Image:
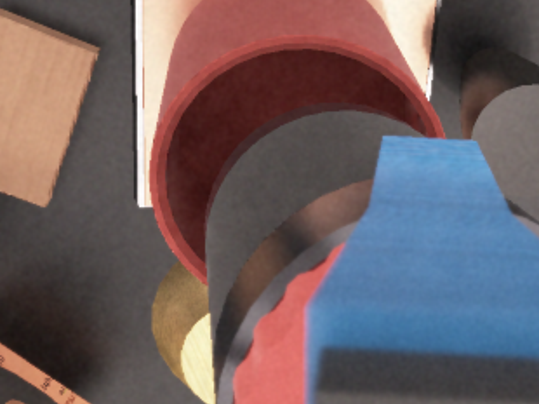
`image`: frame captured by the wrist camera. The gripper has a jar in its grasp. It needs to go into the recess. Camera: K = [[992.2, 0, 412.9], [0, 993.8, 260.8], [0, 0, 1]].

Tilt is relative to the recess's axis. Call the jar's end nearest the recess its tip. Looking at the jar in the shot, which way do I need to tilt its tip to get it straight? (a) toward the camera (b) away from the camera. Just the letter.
a
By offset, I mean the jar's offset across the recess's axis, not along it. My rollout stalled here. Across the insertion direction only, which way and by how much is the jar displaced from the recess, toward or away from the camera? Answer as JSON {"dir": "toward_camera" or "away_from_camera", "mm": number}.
{"dir": "away_from_camera", "mm": 11.3}
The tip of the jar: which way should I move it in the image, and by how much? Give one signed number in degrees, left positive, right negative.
-4°
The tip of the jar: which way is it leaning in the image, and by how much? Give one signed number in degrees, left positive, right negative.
4°
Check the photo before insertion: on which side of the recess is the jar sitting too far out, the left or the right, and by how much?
The right, 5.6 mm
